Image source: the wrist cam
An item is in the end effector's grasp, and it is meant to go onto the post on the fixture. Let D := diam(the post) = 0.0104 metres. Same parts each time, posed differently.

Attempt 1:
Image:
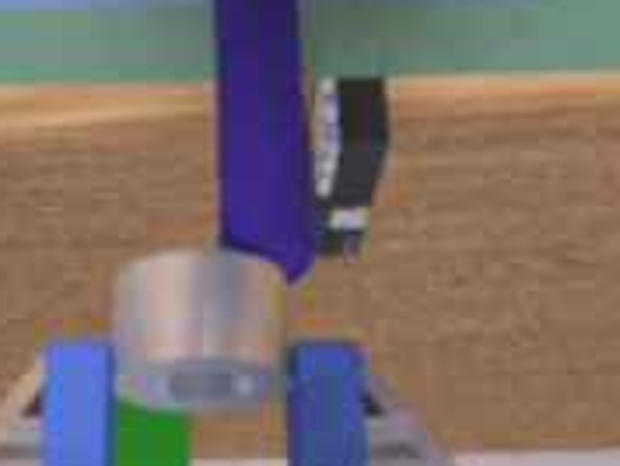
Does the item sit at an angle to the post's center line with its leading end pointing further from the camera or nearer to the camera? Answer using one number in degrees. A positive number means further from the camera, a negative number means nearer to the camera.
0
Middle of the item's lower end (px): (199, 284)
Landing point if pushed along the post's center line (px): (199, 282)

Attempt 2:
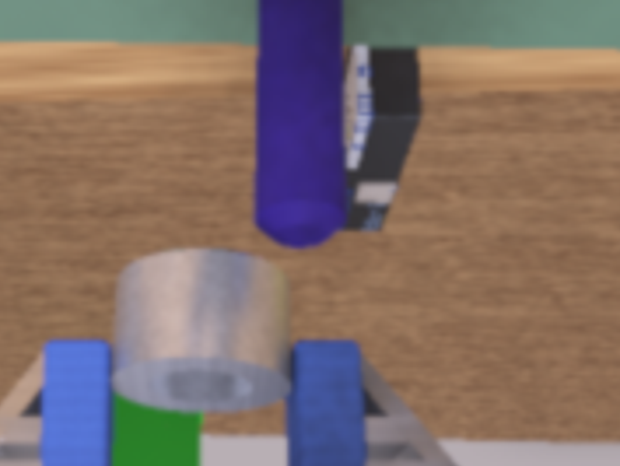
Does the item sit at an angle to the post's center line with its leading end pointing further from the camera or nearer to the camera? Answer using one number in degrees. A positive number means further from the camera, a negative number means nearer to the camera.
2
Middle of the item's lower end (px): (203, 284)
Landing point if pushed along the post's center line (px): (205, 234)

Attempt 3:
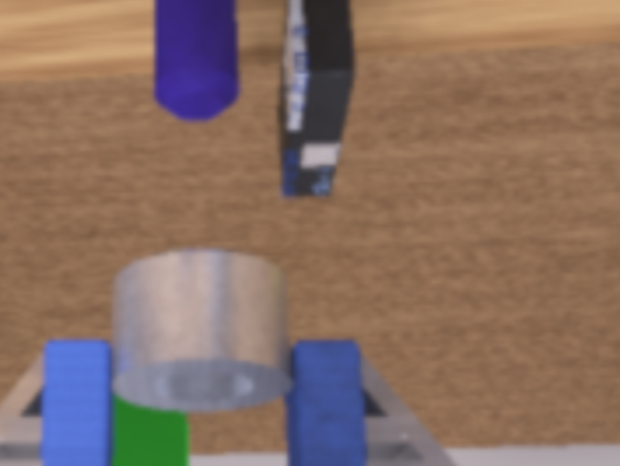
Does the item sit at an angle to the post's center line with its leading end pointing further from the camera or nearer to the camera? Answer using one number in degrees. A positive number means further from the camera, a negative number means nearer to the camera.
0
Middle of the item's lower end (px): (199, 284)
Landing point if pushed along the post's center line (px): (196, 107)

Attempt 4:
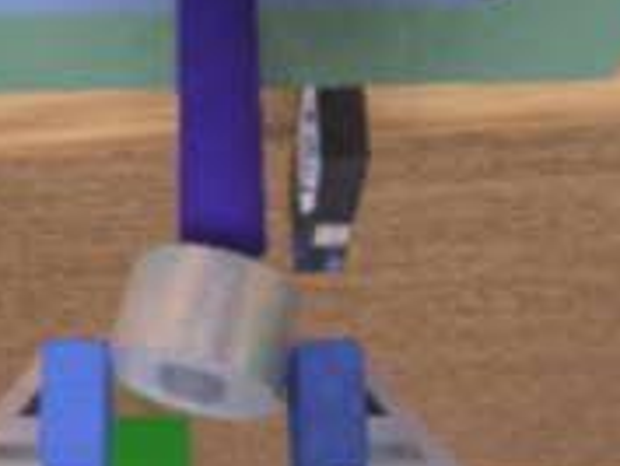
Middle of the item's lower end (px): (218, 287)
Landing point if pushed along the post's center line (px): (217, 254)

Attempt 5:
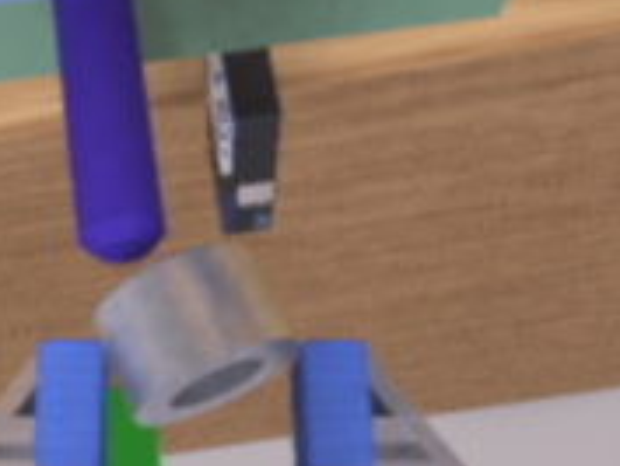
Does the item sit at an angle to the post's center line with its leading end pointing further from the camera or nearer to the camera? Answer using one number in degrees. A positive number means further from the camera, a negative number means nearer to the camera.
-1
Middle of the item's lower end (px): (171, 289)
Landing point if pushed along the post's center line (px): (164, 239)

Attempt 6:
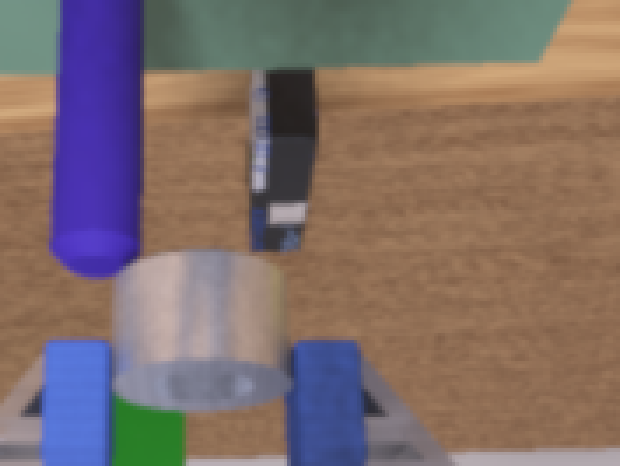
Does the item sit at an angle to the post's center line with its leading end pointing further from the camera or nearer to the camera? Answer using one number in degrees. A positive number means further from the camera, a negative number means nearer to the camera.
0
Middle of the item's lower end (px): (199, 284)
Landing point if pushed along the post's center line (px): (199, 268)

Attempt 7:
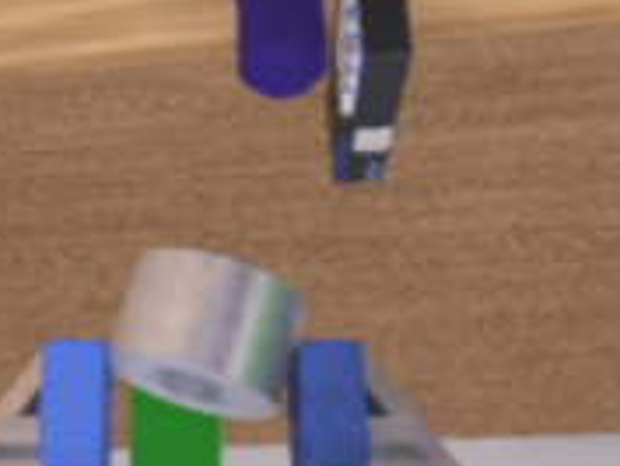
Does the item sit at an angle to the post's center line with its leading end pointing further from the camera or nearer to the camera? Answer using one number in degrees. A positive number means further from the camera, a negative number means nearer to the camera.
0
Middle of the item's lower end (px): (221, 286)
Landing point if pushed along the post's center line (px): (216, 104)

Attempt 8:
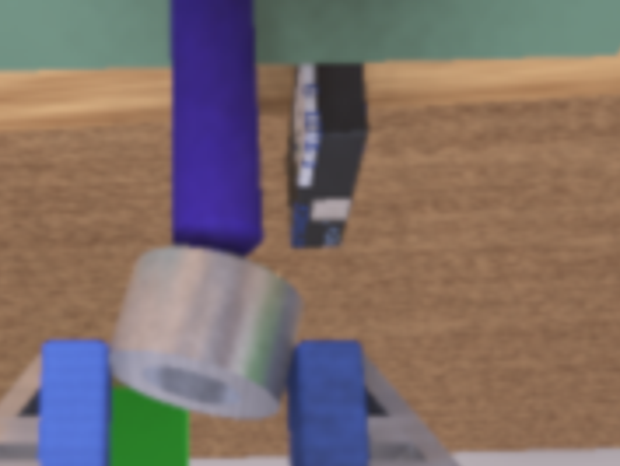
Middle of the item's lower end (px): (219, 286)
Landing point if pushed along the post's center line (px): (218, 255)
